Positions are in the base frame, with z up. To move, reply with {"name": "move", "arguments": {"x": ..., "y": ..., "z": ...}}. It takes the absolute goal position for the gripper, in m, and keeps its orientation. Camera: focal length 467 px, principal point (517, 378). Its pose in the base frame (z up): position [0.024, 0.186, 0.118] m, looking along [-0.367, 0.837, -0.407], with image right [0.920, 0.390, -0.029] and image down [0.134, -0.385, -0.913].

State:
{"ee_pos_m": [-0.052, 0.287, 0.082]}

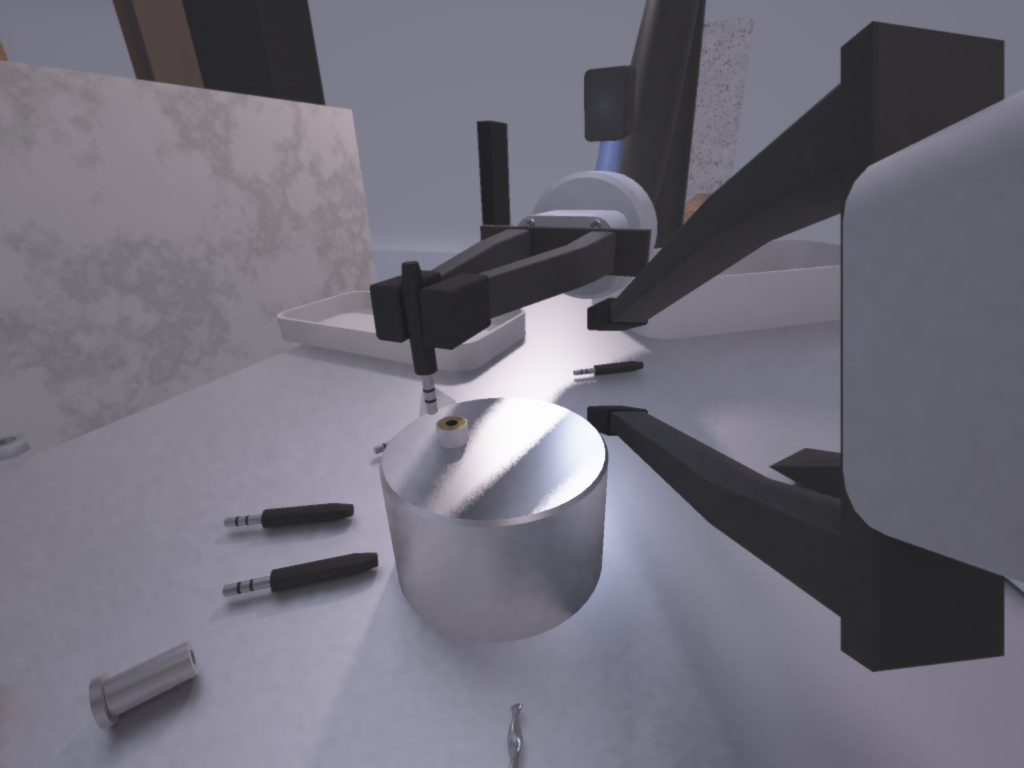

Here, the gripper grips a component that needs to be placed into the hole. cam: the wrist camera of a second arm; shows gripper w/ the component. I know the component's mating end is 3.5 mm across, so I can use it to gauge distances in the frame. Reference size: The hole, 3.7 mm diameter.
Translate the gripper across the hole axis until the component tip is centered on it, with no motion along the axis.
{"name": "move", "arguments": {"x": -0.047, "y": 0.289, "z": 0.082}}
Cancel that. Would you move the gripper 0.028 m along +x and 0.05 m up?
{"name": "move", "arguments": {"x": -0.024, "y": 0.287, "z": 0.132}}
